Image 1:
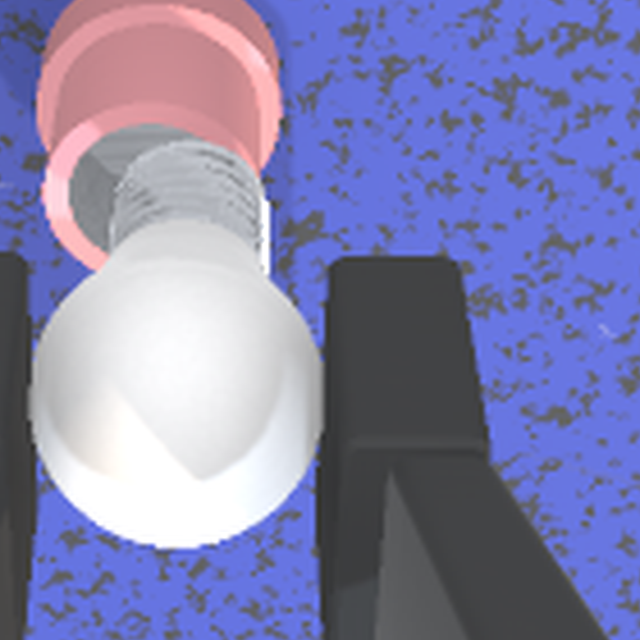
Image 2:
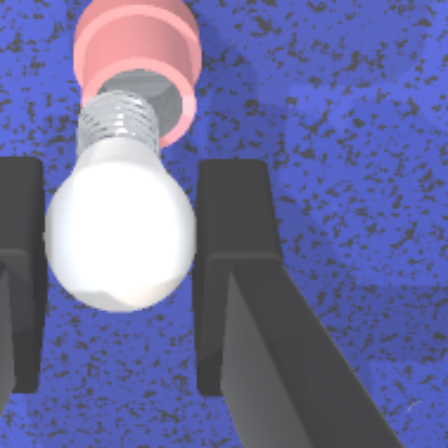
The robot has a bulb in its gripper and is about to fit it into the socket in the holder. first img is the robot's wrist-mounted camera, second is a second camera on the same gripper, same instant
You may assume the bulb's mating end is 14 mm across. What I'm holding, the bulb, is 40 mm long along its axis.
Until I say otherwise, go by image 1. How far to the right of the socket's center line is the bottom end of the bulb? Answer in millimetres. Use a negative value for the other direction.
3.6
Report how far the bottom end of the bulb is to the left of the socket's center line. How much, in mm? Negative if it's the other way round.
-3.6
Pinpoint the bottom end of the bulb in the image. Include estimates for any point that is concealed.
(191, 203)
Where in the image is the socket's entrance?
(152, 196)
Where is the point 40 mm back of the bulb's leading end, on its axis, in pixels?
(169, 487)
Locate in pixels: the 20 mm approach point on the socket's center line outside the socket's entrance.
(142, 326)
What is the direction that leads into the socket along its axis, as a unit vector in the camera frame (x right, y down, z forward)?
[0.04, -0.53, 0.85]
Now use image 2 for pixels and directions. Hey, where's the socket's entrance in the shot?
(138, 106)
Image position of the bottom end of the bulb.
(117, 121)
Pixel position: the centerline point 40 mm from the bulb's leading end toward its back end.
(121, 287)
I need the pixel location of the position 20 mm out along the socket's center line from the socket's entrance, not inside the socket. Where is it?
(140, 177)
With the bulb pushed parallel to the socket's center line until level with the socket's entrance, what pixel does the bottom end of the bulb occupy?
(117, 112)
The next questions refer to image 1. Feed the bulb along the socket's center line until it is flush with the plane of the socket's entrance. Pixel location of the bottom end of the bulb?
(192, 186)
